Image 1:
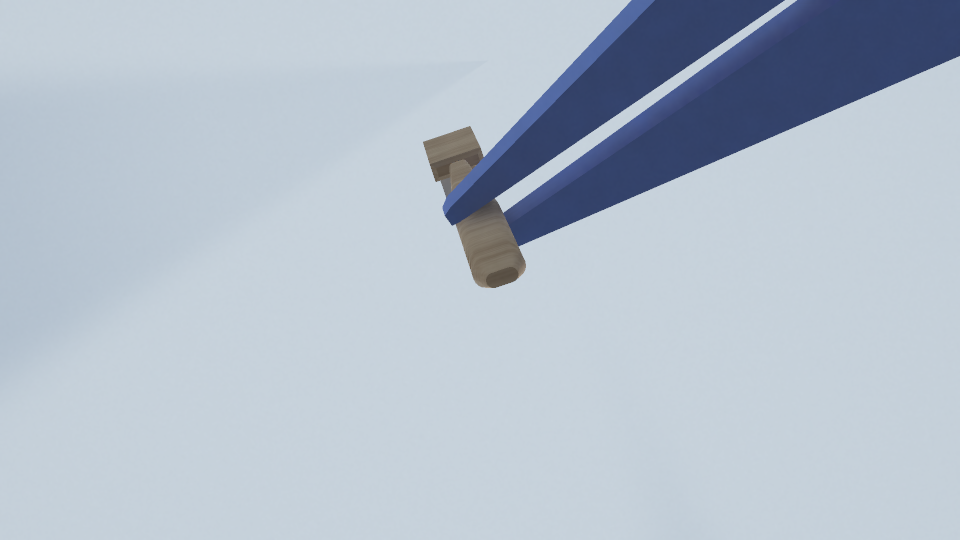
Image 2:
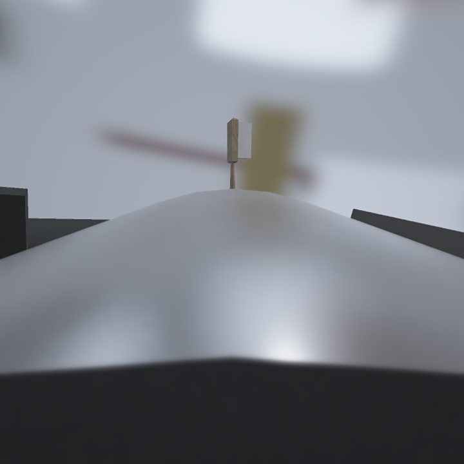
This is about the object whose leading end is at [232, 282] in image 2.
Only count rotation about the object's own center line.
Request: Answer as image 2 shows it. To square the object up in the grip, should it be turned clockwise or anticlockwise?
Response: Clockwise

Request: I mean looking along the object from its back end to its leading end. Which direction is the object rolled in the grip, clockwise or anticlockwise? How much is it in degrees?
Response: Anticlockwise, 17 degrees

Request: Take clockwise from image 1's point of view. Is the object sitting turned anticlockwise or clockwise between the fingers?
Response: Clockwise

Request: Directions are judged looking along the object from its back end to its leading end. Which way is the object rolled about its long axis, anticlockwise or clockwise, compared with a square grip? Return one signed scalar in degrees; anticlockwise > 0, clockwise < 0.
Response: 17
